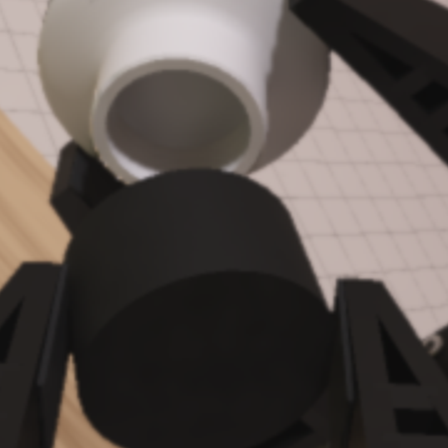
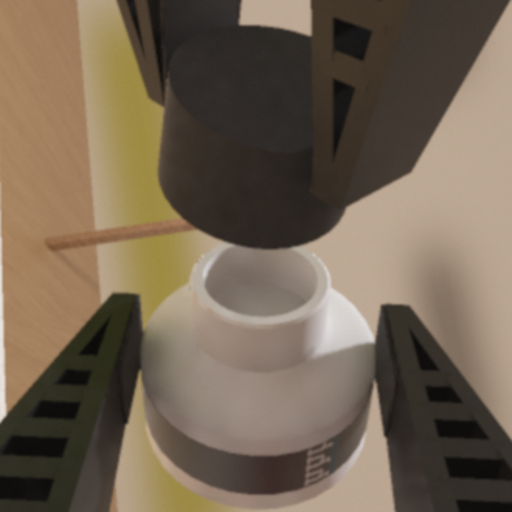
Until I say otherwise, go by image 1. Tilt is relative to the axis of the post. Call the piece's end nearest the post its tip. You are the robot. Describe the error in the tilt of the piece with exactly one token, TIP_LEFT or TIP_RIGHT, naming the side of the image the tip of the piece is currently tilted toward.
TIP_LEFT

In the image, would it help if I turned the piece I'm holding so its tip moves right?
Yes

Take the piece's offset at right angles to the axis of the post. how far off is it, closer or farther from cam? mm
farther, 3 mm

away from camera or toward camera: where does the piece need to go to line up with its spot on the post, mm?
toward camera, 3 mm

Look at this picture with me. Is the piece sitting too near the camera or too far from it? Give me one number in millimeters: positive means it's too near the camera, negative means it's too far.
-3 mm

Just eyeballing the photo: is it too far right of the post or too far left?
It's too far right.

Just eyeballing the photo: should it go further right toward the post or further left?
It should go further left.
